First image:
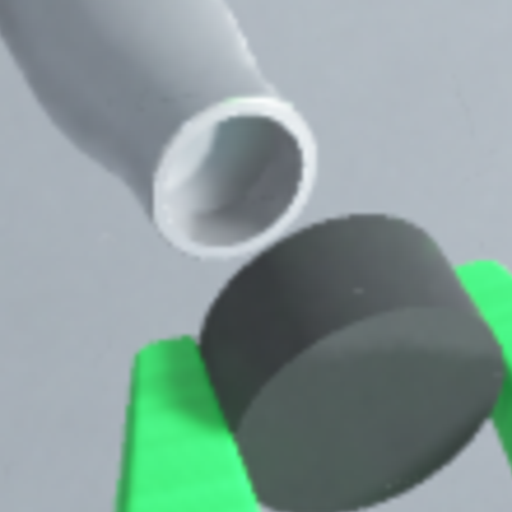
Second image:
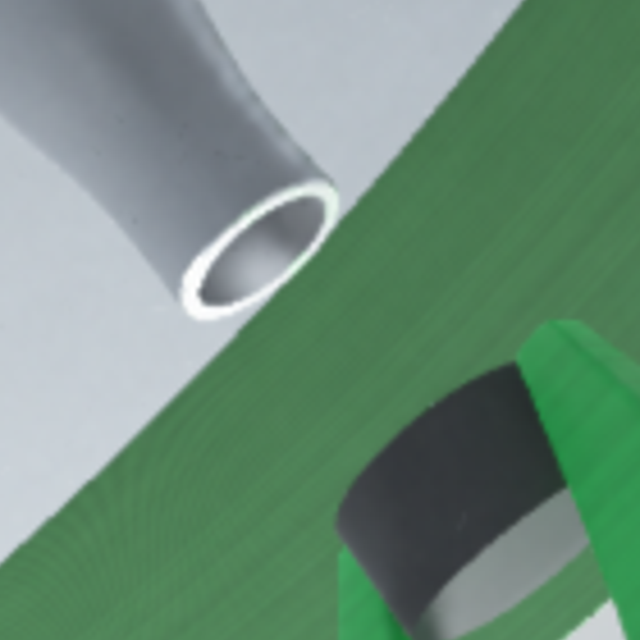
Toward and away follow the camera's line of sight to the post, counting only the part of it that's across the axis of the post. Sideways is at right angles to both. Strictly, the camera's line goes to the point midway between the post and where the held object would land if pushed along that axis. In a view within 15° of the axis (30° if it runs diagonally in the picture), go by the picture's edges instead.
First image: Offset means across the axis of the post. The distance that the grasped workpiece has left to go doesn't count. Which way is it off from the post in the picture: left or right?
Left
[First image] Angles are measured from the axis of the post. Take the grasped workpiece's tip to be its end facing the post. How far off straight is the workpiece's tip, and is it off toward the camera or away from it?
4°, toward the camera
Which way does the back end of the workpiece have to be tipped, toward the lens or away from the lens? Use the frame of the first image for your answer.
Toward the lens
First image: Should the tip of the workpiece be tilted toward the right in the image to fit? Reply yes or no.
no
